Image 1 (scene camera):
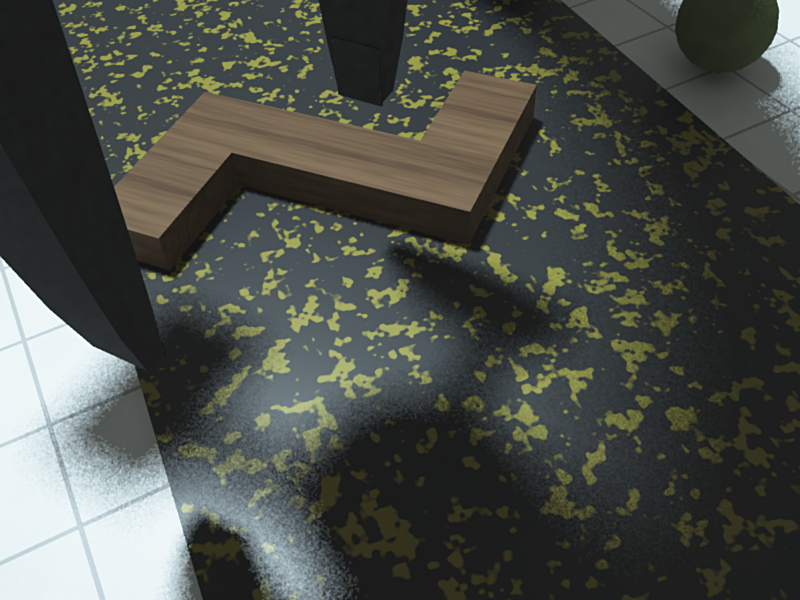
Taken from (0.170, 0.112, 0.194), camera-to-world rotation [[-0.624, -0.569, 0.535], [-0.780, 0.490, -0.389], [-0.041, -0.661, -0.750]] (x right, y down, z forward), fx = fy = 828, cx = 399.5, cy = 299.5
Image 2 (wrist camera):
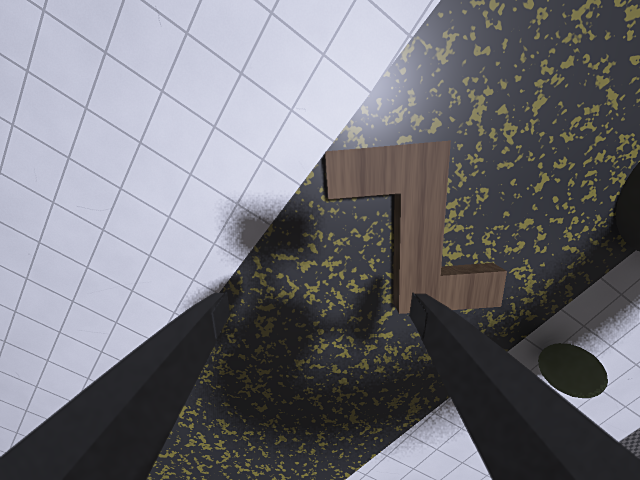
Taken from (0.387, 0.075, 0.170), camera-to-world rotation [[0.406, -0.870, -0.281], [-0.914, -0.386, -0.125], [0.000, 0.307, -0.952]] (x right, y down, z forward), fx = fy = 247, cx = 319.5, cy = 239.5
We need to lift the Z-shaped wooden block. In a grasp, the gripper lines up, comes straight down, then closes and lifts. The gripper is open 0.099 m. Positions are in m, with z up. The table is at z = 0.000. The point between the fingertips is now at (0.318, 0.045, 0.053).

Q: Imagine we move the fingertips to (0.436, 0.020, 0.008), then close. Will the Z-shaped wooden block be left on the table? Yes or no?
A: Yes
